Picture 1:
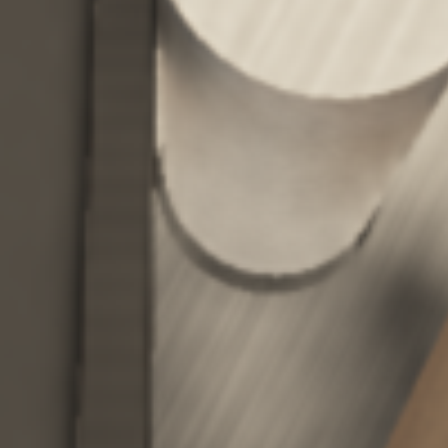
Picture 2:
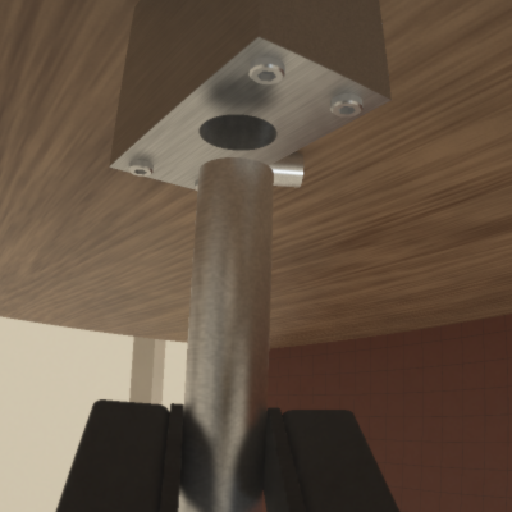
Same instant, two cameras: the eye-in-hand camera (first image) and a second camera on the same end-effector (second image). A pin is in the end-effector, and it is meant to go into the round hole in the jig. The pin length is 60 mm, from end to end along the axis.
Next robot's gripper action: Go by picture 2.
It's lined up and straight, so guide it straight in.
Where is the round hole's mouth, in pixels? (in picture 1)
(268, 176)
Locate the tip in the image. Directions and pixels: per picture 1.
(273, 160)
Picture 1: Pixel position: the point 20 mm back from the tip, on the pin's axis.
(287, 103)
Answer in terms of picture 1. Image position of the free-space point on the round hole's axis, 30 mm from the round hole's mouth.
(287, 97)
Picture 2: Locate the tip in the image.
(236, 173)
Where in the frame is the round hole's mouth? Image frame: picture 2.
(238, 133)
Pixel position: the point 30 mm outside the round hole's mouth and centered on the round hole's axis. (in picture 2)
(231, 290)
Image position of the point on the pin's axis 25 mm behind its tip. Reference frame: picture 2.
(230, 308)
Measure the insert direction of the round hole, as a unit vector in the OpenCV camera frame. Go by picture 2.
[0.04, -0.94, 0.34]
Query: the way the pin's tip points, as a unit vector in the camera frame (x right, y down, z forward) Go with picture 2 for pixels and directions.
[0.05, -0.94, 0.34]
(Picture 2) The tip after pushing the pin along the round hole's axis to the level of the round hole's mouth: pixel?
(238, 133)
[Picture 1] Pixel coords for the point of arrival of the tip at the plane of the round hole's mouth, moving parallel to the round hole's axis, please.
(269, 179)
